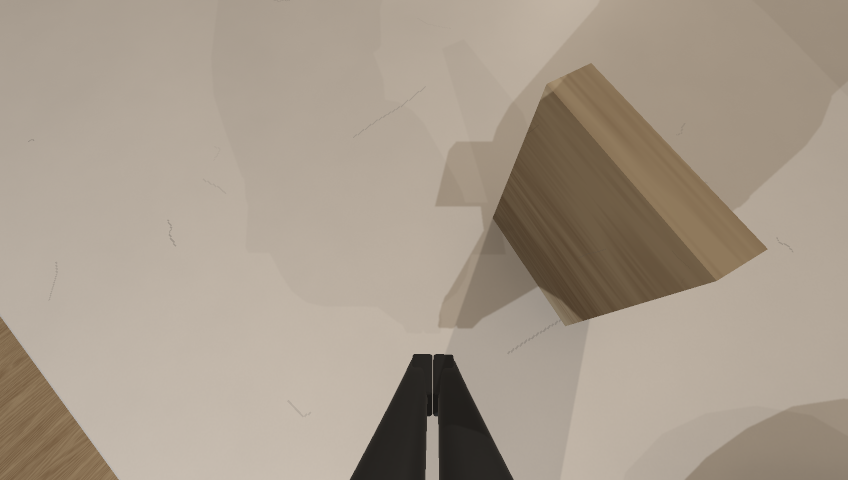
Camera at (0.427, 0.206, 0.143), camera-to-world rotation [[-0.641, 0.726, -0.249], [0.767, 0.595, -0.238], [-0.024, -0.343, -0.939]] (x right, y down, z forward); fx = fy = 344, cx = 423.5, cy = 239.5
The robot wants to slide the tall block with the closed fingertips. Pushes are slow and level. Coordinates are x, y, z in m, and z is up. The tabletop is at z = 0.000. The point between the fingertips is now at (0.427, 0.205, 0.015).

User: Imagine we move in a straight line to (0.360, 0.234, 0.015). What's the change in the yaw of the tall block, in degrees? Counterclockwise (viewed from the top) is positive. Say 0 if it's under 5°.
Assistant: 44
